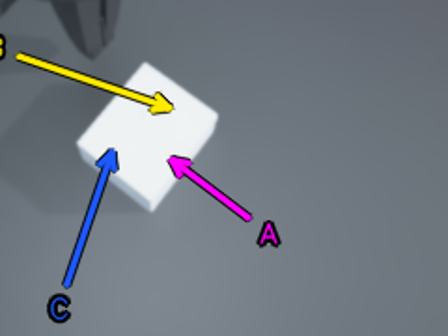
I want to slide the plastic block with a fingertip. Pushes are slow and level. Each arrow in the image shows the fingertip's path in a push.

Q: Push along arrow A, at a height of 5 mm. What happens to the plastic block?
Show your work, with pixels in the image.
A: The push goes from (248, 217) to (172, 160).
In the image, it goes mostly left.
The center of mass is at (147, 137).
The push's line passes through the center of mass.
Pushing left, through the center of mass, slides it with almost no turn.
Answer: It slides along with almost no turn.
